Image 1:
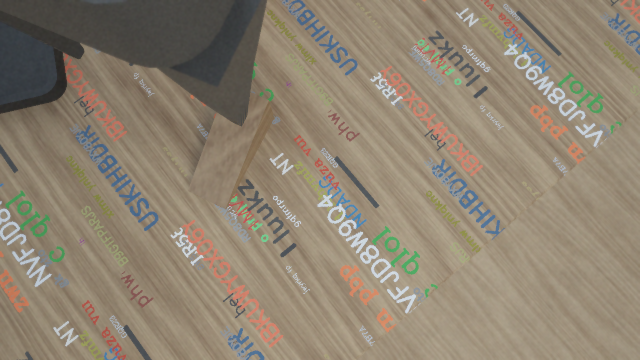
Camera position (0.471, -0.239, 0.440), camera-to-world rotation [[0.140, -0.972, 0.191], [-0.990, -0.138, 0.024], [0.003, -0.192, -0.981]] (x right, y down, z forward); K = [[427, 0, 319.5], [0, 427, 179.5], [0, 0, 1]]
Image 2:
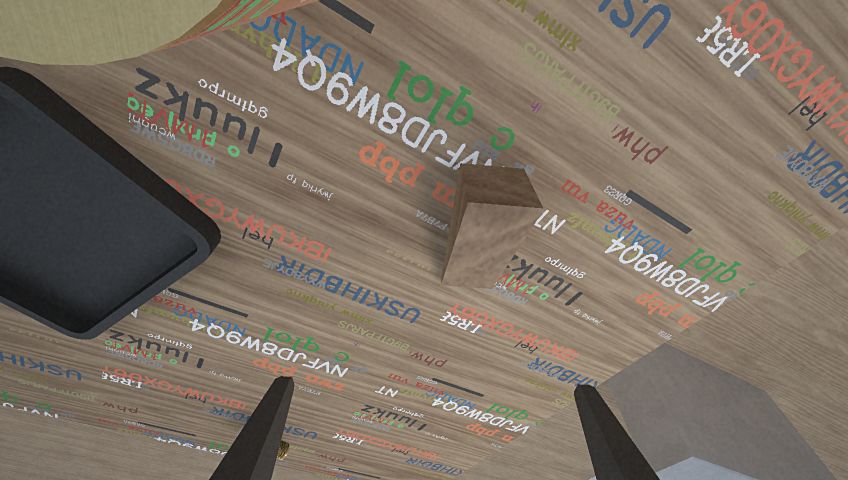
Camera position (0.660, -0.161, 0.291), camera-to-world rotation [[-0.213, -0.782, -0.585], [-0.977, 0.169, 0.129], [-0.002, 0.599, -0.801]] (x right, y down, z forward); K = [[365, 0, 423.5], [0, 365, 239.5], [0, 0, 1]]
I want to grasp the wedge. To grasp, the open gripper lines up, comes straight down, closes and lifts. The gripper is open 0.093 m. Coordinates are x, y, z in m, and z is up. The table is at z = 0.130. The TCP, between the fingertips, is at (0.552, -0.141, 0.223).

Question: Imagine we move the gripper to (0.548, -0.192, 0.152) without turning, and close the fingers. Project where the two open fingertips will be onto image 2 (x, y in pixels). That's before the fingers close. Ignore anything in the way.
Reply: (441, 234) and (636, 242)

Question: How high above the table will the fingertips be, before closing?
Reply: 0.022 m

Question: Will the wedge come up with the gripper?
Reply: Yes.

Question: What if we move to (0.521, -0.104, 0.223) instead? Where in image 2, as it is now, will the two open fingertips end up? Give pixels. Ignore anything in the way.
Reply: (238, 435) and (477, 441)

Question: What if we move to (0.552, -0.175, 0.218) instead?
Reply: (393, 353) and (674, 362)

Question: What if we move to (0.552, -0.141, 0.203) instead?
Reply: (309, 330) and (557, 338)

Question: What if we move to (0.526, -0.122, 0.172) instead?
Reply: (309, 318) and (499, 324)

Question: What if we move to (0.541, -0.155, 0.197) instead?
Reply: (356, 330) and (587, 337)
